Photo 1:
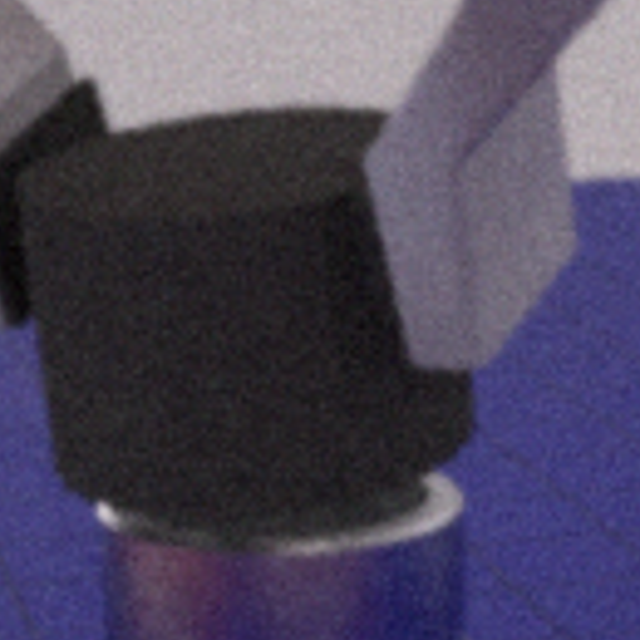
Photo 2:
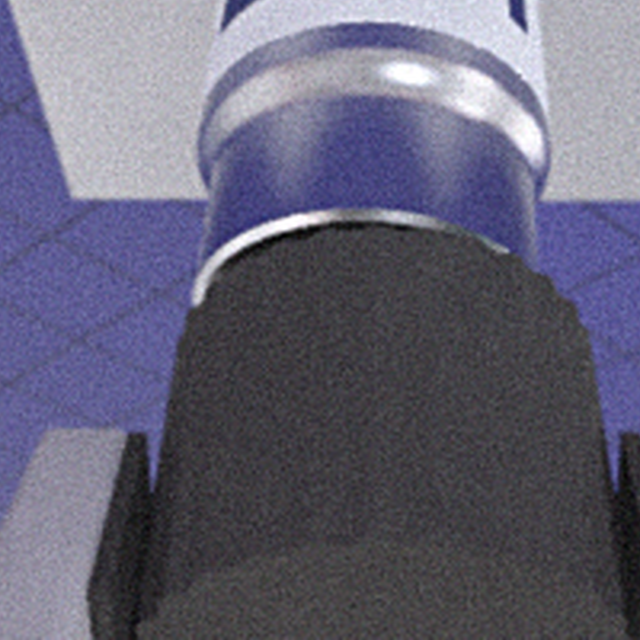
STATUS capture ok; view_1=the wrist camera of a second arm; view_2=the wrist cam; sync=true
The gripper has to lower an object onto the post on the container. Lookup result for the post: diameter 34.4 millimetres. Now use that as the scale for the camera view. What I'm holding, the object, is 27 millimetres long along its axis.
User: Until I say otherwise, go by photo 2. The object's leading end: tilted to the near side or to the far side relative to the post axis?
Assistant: far side
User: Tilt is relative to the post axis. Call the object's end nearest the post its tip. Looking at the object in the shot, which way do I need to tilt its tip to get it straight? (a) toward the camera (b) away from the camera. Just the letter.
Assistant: a
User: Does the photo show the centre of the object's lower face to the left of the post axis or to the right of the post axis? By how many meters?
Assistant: right, 0.002 m
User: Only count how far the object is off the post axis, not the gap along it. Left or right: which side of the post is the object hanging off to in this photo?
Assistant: right
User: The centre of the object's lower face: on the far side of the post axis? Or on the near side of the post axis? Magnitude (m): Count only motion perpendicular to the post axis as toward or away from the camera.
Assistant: 0.000 m
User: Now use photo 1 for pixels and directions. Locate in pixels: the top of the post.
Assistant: (280, 494)
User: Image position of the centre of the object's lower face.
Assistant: (265, 441)
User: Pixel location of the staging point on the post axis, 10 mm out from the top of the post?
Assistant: (278, 390)
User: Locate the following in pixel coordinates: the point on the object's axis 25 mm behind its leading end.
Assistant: (236, 184)
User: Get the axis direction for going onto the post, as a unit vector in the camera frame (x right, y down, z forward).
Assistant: [0.01, 0.95, 0.31]
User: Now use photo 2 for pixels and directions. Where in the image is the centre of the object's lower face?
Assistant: (384, 366)
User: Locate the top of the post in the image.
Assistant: (367, 317)
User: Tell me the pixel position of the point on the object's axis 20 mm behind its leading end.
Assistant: (384, 580)
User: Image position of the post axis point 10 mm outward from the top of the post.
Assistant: (363, 417)
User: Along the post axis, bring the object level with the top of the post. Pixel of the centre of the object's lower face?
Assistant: (385, 319)
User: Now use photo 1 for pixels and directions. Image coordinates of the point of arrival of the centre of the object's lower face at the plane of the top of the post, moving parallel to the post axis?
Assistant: (266, 491)
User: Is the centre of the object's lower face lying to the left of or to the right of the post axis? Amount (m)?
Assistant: left, 0.001 m
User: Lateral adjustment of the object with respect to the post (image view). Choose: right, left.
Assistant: Right
